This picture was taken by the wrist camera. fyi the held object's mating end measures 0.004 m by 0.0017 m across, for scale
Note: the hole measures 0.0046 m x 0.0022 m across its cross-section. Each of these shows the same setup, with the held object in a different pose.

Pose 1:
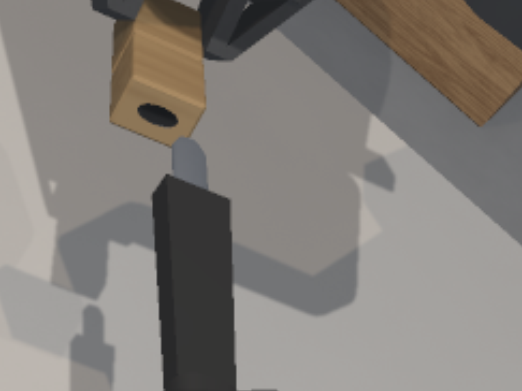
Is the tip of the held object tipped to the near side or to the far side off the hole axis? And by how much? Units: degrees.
Near side, 7°
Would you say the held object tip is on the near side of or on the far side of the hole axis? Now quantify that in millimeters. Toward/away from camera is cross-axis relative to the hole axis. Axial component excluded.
Near side, 0.3 mm
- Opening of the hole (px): (157, 115)

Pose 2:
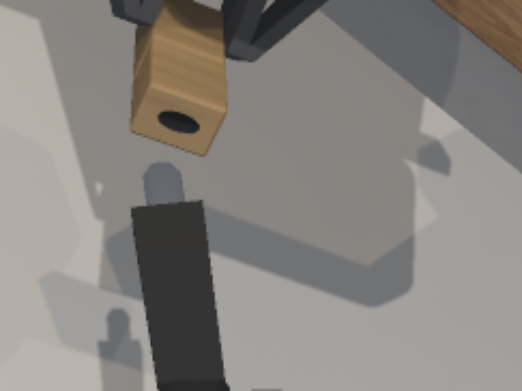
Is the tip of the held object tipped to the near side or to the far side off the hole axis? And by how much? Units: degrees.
Near side, 2°
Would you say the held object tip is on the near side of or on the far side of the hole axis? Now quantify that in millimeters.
Far side, 3.4 mm
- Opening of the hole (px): (178, 122)
